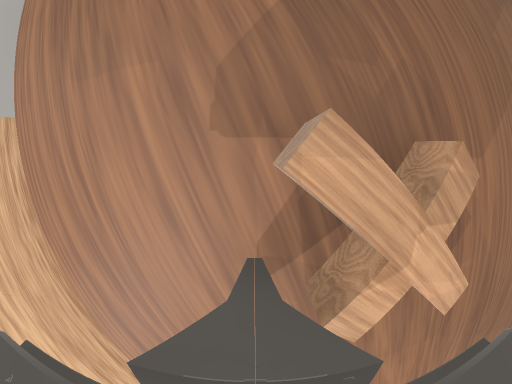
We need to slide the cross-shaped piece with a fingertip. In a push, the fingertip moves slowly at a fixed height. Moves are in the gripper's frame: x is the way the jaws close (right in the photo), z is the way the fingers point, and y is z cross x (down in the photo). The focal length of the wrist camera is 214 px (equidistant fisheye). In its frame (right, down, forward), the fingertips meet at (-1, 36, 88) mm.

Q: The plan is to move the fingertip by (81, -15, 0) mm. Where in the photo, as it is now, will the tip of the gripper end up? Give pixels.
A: (415, 232)

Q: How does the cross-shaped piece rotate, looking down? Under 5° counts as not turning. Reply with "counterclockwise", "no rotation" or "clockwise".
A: counterclockwise
